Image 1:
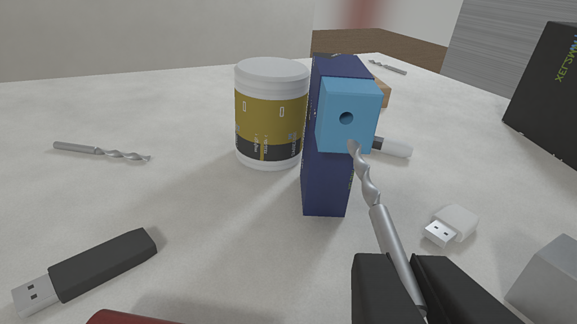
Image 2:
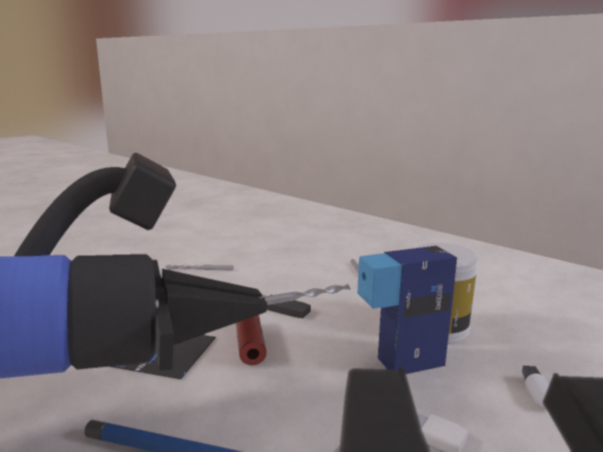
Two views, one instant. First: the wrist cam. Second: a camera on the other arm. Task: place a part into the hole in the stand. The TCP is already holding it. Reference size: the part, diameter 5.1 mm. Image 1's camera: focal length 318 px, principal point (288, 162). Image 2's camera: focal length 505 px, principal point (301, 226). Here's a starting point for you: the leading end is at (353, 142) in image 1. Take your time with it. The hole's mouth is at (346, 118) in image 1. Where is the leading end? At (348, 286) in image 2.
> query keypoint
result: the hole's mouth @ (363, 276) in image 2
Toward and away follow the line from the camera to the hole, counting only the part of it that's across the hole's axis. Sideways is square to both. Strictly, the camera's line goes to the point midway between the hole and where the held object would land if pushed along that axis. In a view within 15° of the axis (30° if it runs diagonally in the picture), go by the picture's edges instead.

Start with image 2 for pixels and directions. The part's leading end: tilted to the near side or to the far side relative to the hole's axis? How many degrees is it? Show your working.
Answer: Leading end at (348, 286)
30 mm back along its center line: (301, 294)
If it were straight, that would be at (301, 293)
The difference has a component of 0.1 px to the far side
At about 0.52 px/mm, that's 0.1 / 0.52 = 0.2 mm
Its back end leans asin(0.2 / 30) = 0° that way
So: 0°
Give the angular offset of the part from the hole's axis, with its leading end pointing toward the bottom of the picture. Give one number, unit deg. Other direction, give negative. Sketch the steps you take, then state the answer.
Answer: Leading end at (348, 286)
30 mm back along its center line: (301, 294)
If it were straight, that would be at (301, 293)
The difference has a component of 1.1 px toward the bottom of the picture
At about 1.73 px/mm, that's 1.1 / 1.73 = 0.6 mm
Its back end leans asin(0.6 / 30) = 1° that way, so its leading end points toward the top of the picture
So: -1
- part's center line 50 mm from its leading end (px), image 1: (392, 251)
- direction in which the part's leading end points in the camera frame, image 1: [-0.01, -0.56, 0.83]
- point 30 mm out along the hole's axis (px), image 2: (317, 282)
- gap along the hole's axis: 10.5 mm
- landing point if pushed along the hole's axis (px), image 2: (364, 284)
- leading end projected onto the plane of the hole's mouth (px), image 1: (348, 129)
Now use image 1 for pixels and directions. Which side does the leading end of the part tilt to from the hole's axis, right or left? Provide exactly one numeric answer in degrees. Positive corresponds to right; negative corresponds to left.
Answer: +1
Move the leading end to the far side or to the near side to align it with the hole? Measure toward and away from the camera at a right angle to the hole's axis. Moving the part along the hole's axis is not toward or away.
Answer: near side
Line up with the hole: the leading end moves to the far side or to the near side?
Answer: near side
